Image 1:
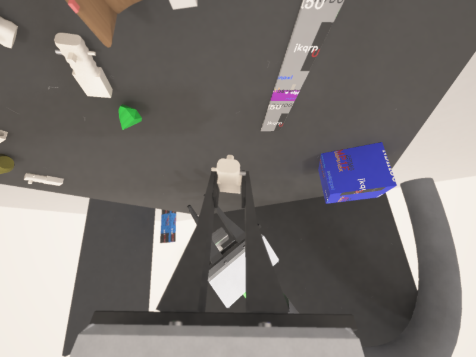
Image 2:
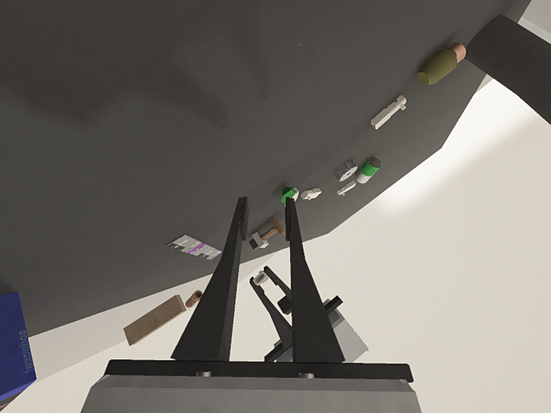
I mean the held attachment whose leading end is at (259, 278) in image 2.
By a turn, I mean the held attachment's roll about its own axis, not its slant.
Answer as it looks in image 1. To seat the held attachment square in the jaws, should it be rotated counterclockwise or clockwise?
counterclockwise
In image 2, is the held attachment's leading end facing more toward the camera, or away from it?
toward
